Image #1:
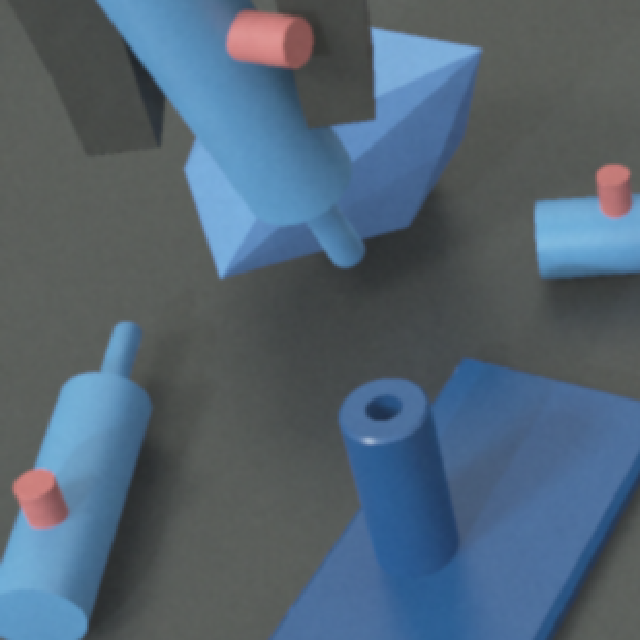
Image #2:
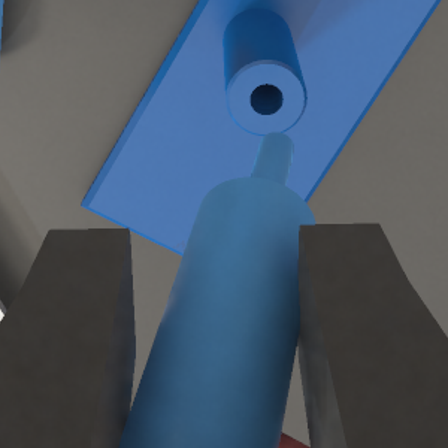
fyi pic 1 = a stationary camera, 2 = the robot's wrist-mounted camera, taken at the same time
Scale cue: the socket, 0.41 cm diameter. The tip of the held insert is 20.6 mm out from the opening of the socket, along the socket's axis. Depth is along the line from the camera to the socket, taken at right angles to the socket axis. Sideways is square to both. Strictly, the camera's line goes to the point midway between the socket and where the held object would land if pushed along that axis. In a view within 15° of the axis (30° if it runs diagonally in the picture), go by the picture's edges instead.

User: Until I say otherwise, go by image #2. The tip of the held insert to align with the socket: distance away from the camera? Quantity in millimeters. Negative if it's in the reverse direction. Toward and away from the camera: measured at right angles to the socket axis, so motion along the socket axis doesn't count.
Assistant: 3

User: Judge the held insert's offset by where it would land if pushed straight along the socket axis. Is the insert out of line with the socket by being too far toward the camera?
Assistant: Yes

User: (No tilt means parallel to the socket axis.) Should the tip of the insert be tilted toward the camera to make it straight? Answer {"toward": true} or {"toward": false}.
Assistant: {"toward": false}
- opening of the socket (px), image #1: [383, 408]
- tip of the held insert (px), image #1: [349, 253]
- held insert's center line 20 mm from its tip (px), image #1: [269, 137]
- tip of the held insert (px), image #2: [277, 145]
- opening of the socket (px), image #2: [266, 99]
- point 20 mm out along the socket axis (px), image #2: [277, 167]
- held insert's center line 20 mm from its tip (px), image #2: [243, 277]
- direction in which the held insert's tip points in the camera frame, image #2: [0.18, -0.52, 0.84]
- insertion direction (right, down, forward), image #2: [-0.03, -0.34, 0.94]
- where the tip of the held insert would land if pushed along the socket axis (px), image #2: [266, 78]
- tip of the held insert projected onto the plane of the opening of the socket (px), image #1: [382, 390]

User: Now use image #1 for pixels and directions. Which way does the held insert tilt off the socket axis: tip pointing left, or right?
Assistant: right
